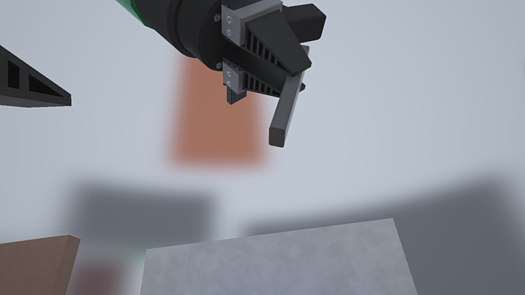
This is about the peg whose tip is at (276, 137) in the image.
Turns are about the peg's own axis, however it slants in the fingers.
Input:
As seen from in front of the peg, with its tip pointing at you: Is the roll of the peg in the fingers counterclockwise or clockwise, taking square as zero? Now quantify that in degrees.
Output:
5° counterclockwise
